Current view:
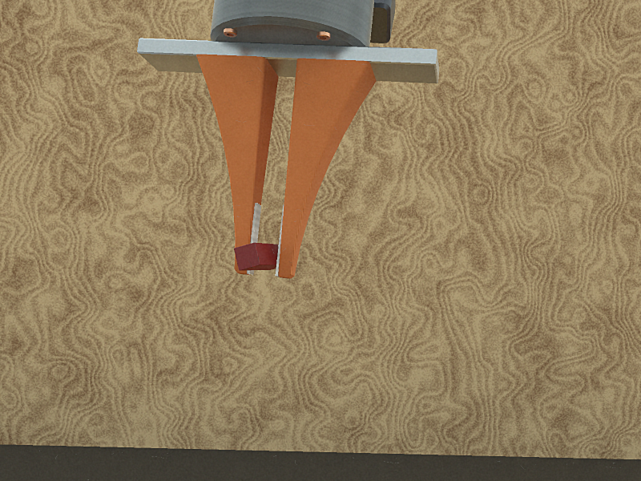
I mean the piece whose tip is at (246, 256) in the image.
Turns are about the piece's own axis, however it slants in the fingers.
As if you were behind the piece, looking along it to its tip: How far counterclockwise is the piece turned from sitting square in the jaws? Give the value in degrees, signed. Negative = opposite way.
-19
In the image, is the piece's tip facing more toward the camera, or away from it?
toward
